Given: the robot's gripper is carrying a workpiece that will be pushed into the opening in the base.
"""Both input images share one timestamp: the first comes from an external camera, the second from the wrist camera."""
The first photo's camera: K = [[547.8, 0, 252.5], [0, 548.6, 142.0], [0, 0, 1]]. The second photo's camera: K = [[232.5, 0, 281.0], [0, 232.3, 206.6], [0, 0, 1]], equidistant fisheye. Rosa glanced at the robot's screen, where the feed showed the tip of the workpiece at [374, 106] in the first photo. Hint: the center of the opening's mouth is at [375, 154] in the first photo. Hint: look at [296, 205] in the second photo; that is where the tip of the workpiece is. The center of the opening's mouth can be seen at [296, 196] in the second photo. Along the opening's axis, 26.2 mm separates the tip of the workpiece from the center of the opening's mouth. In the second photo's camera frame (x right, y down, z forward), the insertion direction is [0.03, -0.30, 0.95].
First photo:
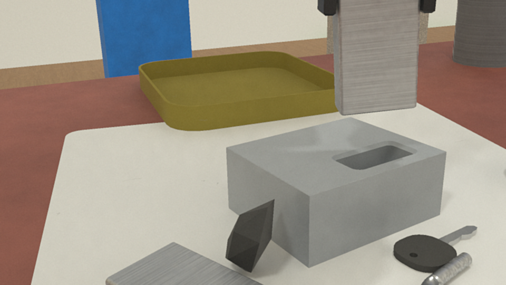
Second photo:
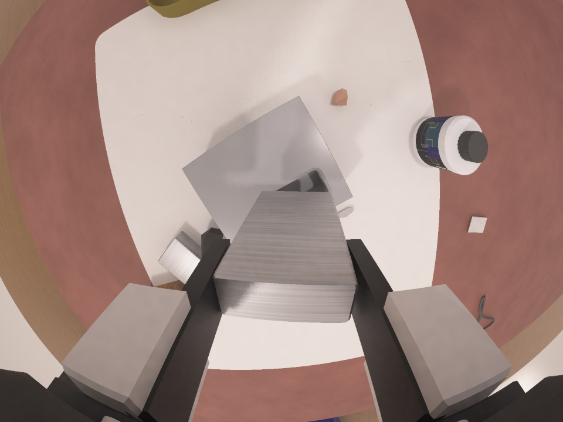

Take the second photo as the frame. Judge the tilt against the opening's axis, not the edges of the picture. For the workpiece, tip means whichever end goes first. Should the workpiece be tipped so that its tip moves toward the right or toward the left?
Its tip should move toward the left.
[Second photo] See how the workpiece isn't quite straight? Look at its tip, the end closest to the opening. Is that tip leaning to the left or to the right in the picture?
Right
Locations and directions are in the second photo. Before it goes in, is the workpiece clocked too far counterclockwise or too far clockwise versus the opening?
clockwise
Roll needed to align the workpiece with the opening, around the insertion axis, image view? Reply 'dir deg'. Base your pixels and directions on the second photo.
ccw 29
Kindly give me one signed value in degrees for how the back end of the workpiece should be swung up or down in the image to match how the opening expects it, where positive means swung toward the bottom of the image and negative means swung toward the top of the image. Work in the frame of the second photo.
-4°
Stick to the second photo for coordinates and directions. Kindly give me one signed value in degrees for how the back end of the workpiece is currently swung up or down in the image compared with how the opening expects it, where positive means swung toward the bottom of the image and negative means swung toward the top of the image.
+4°
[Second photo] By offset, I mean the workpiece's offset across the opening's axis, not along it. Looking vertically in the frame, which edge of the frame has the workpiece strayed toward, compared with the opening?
The top edge
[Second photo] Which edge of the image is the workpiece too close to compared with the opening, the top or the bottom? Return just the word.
top
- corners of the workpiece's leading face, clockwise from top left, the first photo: [336, 105], [406, 97], [415, 107], [342, 115]
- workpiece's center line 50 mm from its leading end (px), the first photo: [375, 10]
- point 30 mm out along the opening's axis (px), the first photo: [378, 100]
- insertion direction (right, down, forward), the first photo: [0.02, 0.94, 0.35]
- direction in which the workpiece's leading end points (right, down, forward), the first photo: [0.09, 0.90, 0.42]
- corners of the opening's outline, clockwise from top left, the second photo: [261, 199], [317, 168], [330, 194], [276, 222]
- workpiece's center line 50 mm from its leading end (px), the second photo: [289, 255]
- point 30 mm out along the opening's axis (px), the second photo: [298, 210]
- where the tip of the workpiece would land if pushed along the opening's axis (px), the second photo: [294, 193]
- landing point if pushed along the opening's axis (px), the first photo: [372, 153]
